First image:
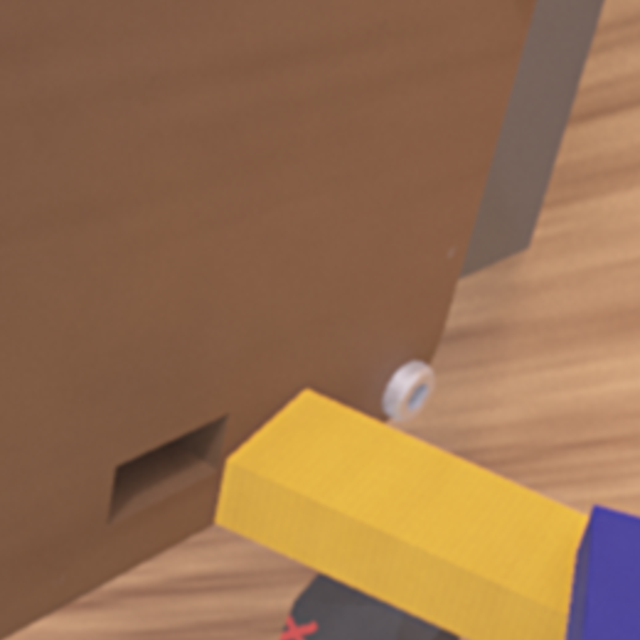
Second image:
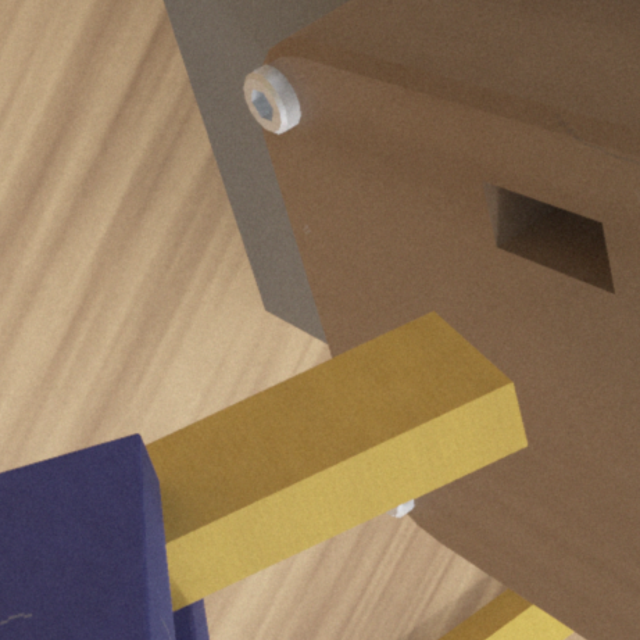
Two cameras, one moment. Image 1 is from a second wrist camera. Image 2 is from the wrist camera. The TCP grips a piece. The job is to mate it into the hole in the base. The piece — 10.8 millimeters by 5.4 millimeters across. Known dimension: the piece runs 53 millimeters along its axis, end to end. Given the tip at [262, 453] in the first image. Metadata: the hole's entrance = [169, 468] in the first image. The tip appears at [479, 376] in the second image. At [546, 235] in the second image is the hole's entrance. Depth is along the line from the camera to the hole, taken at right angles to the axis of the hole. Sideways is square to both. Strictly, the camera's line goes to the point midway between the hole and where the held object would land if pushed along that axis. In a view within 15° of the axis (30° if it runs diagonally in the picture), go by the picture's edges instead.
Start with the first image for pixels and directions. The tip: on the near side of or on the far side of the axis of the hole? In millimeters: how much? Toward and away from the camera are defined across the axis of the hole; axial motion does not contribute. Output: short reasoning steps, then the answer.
The first image: tip at [262, 453], hole at [169, 468]
The second image: tip at [479, 376], hole at [546, 235]
Let g be the gap along the axis, d the offset away from the first image's camera, and s the offset downward in the first image
s ≈ -4.5 mm
In the first image it looks 4.3 mm out along the axis: 0.86 g + 0.5 d + 0.01 s = 4.3
In the second image it looks 5.5 mm across the axis (down is positive): -0.99 d - 0.13 s = 5.5
Solving: g = 7.9 mm, d = -5.0 mm
So: 5.0 mm to the near side
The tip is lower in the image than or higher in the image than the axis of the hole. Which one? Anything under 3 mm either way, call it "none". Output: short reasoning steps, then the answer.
Tip at [262, 453], hole at [169, 468]
Gap along the axis ≈ 7.9 mm
Pushed straight in, it lands at [177, 397]
Its miss has a component of 63.9 px toward the top of the picture
Scale that way ≈ 14.16 px/mm
Offset = 63.9 / 14.16 = 4.5 mm
So: Higher
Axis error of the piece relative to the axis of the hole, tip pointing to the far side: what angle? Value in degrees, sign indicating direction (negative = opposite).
-10
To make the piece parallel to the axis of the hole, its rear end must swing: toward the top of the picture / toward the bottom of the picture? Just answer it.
Down
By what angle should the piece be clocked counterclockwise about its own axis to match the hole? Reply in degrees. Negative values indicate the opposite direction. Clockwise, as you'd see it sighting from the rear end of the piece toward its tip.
0
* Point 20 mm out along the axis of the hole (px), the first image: [380, 614]
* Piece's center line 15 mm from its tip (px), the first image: [457, 542]
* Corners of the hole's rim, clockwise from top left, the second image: [481, 180], [602, 222], [615, 294], [496, 247]
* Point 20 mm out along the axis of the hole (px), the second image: [311, 389]
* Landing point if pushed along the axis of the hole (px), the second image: [566, 317]
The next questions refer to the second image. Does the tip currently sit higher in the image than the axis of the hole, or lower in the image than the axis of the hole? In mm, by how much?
5.3 mm lower
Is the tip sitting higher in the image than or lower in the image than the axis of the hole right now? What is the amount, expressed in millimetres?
5.3 mm lower
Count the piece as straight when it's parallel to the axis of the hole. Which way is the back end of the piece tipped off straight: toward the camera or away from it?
The back end is tipped away from the camera.
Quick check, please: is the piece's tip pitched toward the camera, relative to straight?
Yes
